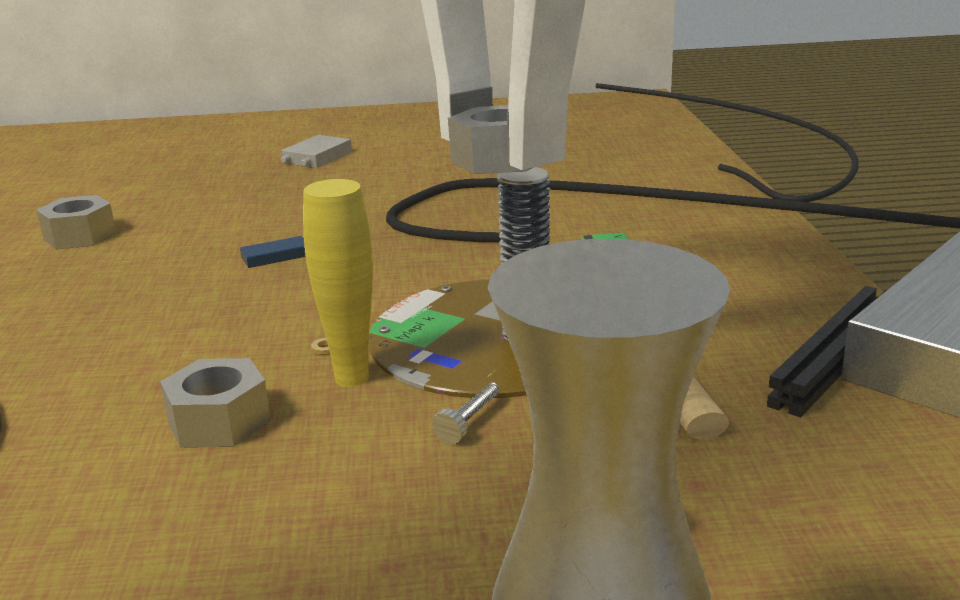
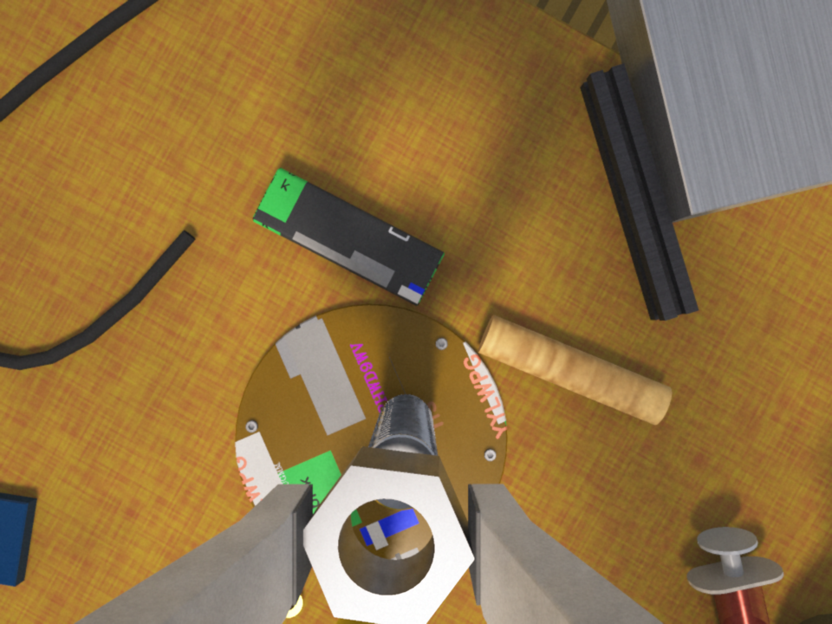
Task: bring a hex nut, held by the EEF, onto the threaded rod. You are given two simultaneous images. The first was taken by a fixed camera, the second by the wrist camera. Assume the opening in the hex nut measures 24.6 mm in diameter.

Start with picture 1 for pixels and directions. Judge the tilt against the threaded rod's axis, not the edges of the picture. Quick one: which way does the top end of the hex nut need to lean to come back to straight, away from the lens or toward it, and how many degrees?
Toward the lens, 2°

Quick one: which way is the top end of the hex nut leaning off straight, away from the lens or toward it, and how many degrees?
Away from the lens, 2°

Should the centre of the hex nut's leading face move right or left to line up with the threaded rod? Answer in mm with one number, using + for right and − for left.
9.7

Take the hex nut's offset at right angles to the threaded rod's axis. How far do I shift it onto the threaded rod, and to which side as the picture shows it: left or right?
9.7 mm to the right

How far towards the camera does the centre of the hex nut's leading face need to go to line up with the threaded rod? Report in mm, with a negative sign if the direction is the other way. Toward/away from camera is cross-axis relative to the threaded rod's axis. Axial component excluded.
-4.4

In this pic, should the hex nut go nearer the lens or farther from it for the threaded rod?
Farther

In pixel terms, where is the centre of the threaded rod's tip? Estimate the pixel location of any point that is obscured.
(523, 173)

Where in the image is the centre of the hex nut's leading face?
(501, 161)

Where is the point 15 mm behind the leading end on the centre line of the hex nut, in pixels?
(499, 127)

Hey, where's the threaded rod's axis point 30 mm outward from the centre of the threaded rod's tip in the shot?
(522, 107)

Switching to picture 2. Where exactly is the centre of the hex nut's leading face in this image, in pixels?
(393, 517)

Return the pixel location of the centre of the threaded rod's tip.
(400, 473)

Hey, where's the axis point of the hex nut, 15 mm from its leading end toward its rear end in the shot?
(388, 538)

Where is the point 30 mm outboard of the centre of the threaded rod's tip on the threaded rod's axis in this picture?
(397, 508)

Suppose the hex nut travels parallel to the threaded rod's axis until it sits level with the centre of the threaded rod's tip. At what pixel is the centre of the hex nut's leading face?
(394, 507)

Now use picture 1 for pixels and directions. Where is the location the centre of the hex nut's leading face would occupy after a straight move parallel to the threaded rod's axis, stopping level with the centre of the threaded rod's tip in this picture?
(501, 177)
